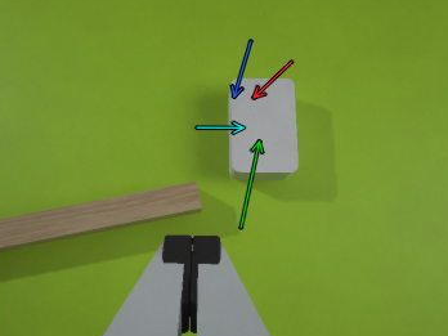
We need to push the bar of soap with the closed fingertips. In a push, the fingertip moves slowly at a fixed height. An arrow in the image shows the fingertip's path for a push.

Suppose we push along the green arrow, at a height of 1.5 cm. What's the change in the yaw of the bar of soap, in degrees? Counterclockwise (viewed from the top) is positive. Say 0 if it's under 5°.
0
